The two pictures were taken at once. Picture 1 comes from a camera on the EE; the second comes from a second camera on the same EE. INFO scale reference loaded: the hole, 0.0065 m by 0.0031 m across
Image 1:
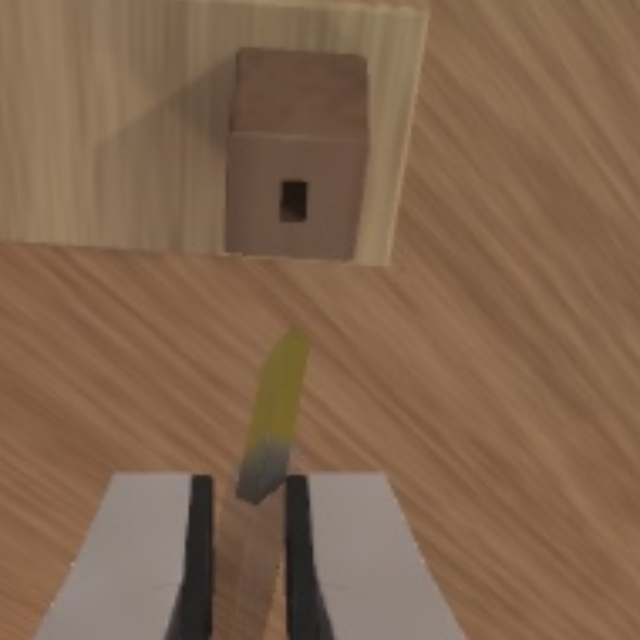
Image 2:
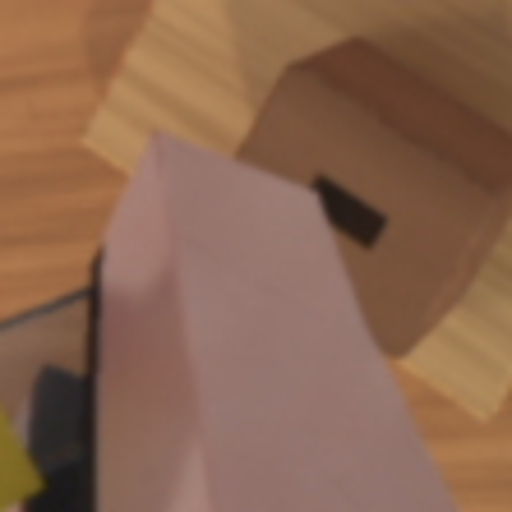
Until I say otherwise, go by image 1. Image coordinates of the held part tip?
(288, 338)
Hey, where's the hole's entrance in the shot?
(293, 201)
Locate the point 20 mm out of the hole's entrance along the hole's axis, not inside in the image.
(288, 332)
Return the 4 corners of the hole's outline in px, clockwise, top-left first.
(282, 179), (309, 181), (305, 223), (278, 221)
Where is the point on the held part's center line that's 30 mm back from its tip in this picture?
(238, 598)
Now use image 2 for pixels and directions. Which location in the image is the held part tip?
(262, 294)
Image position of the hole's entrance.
(343, 211)
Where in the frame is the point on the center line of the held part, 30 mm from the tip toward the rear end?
(85, 369)
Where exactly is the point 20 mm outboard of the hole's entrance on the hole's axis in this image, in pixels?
(255, 272)
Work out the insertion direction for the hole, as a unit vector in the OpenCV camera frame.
[0.39, -0.06, 0.92]
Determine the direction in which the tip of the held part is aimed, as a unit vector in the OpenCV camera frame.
[0.36, 0.06, 0.93]
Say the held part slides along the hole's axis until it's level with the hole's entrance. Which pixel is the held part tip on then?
(360, 222)
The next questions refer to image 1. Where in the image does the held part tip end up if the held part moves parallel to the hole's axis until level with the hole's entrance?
(294, 191)
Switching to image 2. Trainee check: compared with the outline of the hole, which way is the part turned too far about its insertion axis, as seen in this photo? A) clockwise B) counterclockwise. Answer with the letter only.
A
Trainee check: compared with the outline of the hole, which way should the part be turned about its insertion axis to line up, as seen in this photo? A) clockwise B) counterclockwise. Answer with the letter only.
B
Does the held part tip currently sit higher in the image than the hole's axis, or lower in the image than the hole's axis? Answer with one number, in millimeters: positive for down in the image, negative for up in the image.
0.7
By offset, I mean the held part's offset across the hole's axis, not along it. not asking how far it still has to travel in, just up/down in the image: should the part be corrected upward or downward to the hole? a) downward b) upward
b
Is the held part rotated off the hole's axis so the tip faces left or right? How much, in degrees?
left, 1°
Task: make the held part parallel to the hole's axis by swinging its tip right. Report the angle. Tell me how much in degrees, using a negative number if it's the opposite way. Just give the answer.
1
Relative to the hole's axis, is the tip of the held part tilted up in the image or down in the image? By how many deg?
down, 7°
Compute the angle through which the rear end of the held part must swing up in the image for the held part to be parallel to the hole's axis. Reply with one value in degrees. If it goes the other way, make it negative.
-7
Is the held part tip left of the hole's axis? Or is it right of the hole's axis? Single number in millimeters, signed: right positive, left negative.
1.3
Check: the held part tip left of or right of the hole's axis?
right
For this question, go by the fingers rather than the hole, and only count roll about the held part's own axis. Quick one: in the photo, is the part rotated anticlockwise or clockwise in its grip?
It's rotated clockwise in its grip.
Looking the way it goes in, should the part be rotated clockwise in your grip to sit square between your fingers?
No
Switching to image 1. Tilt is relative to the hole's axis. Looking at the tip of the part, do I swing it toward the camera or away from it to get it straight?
Away
